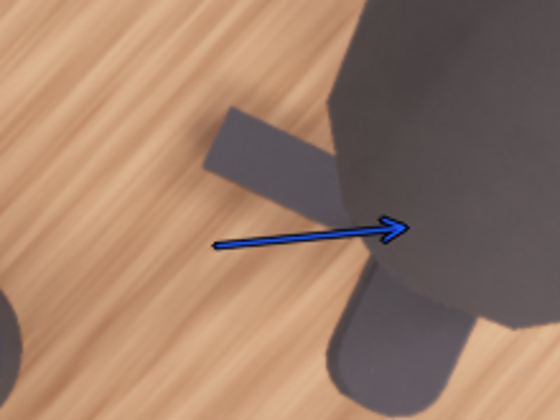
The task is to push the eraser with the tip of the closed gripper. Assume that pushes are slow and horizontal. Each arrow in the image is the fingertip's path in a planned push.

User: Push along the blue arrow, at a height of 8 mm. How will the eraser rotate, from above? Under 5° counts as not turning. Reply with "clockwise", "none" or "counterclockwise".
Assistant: counterclockwise

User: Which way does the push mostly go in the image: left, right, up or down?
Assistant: right

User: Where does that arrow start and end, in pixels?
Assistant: From (216, 246) to (403, 227)
